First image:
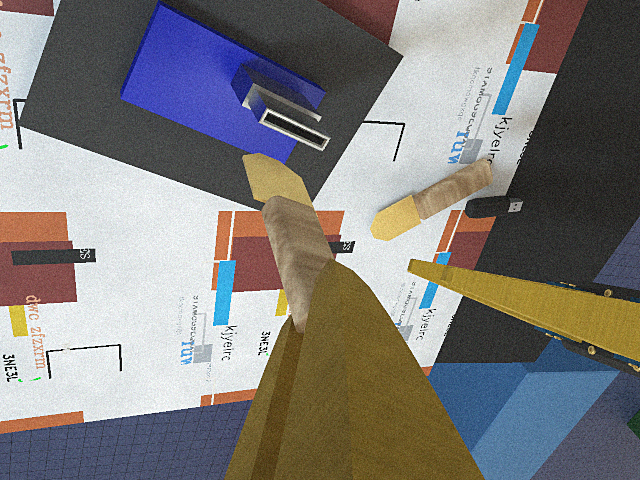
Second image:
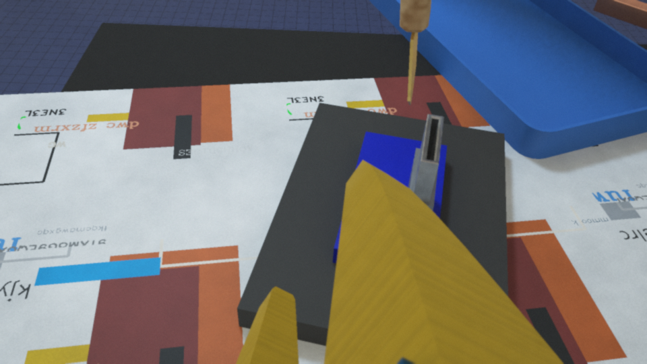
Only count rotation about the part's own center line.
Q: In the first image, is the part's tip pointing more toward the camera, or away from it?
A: Away
